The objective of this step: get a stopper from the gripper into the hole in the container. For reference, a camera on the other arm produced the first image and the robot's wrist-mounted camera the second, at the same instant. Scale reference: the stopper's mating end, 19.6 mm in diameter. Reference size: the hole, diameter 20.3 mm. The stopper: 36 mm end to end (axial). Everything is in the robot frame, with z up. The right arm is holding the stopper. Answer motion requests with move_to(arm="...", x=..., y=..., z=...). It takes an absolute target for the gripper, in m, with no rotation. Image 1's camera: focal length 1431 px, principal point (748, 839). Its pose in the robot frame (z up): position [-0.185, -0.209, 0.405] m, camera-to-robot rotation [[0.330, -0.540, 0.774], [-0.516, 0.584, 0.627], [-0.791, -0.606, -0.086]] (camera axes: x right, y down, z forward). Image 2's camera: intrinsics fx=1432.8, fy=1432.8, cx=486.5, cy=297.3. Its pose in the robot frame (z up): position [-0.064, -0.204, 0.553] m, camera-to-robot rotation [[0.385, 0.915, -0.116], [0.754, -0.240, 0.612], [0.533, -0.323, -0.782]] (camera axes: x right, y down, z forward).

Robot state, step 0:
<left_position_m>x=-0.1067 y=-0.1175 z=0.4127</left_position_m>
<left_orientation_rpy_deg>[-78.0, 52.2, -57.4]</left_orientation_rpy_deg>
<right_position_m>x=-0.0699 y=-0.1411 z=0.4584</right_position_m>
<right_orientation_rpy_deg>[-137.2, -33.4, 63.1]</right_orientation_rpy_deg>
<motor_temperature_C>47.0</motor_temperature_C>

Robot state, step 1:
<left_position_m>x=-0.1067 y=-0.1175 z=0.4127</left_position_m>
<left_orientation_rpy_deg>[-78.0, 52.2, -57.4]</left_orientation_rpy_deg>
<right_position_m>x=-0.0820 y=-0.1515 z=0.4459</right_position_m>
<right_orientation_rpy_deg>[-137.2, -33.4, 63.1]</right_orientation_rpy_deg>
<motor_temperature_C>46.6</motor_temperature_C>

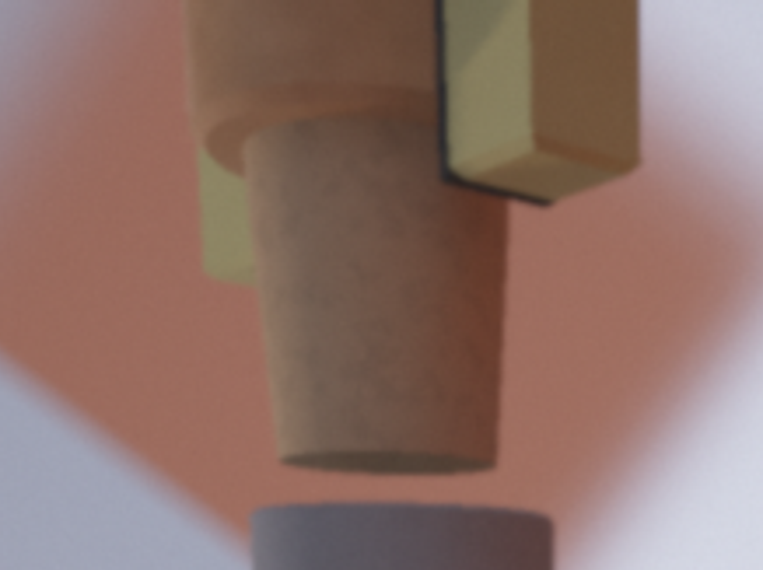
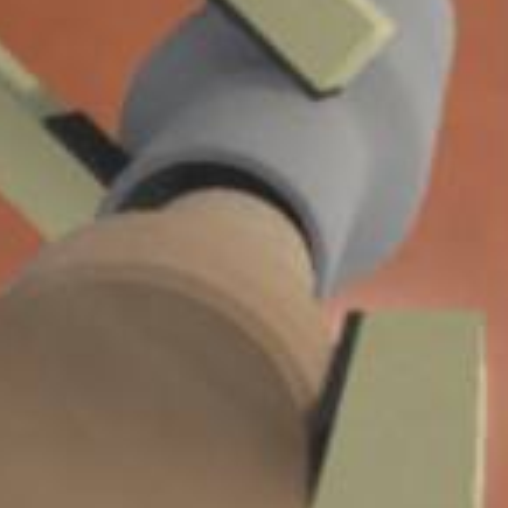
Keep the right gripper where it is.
move_to(arm="right", x=-0.0820, y=-0.1515, z=0.4459)
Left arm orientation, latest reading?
[-78.0, 52.2, -57.4]
